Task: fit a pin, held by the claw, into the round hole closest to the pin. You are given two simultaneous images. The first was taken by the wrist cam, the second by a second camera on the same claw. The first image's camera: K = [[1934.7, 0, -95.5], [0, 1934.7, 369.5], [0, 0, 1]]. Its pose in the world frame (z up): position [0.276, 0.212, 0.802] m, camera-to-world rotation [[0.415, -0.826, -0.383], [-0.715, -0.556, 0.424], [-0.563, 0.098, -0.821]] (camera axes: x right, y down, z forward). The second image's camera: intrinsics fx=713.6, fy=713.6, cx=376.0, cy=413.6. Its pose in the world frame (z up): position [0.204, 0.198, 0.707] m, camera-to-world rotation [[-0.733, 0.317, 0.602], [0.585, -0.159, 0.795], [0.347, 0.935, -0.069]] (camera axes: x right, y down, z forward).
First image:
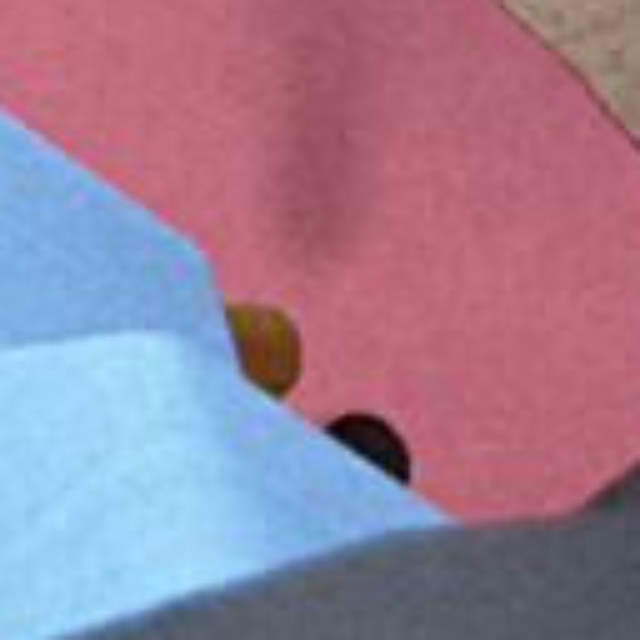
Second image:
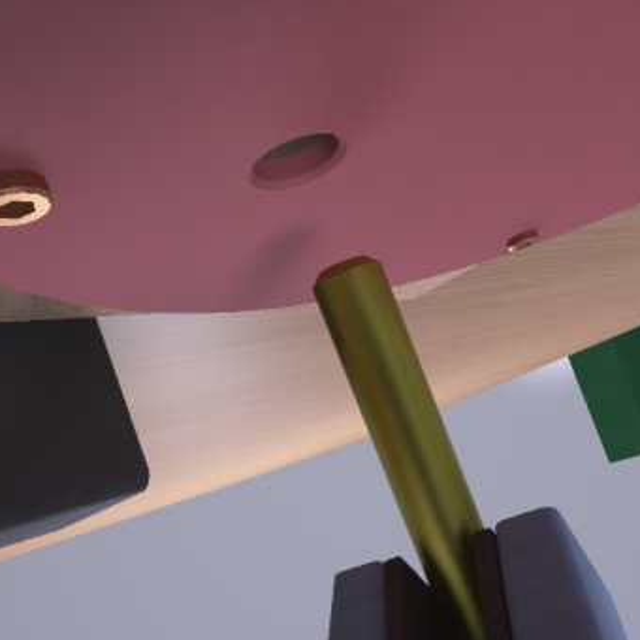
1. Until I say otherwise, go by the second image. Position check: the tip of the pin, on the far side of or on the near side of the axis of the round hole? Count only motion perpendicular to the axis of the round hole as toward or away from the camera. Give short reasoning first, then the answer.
The second image: tip at x=342, y=265, round hole at x=298, y=163
The first image: tip at x=263, y=356, round hole at x=355, y=466
Let g be the gap along the axis, d the offset away from the second image's camera, and s the offset to the right in the second image
s ≈ 0.4 mm
In the second image it looks 9.1 mm out along the axis: 0.91 g + 0.41 d = 9.1
In the first image it looks -8.5 mm across the axis (down is positive): -1.0 d - 0.01 s = -8.5
Solving: g = 6.2 mm, d = 8.5 mm
So: Far side

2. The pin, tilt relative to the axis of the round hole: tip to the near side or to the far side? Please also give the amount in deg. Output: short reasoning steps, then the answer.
If it were straight, the pin would be seen about 74° from end-on
It's seen about 81° from end-on
Its tail end leans 81 - 74 = 7° to the far side, so its tip points to the near side
So: Near side, 7°

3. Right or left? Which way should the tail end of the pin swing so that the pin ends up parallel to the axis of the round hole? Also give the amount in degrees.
Left, 1°
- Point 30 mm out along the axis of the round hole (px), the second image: x=437, y=534
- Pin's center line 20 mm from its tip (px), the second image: x=425, y=476
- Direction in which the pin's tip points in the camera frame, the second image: [-0.37, -0.93, -0.05]
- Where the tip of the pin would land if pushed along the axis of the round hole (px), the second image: x=318, y=200
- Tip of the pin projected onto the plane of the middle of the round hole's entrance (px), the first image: x=302, y=347

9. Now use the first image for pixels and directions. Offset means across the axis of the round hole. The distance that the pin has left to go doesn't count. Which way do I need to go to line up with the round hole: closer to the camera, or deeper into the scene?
Closer to the camera.

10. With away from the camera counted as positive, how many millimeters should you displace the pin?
-1.0 mm

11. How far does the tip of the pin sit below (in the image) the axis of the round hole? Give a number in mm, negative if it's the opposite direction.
-8.4
